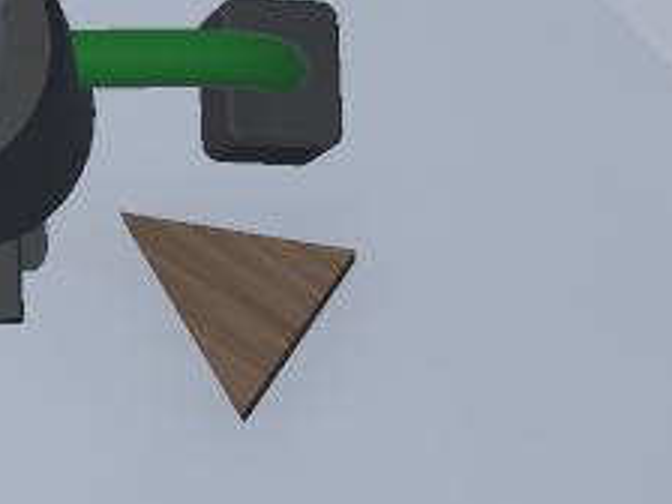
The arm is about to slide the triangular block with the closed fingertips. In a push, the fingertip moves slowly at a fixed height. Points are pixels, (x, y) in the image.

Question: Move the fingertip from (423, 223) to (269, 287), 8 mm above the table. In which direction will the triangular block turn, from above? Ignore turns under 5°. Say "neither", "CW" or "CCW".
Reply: neither

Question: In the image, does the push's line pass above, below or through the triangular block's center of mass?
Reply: Through it
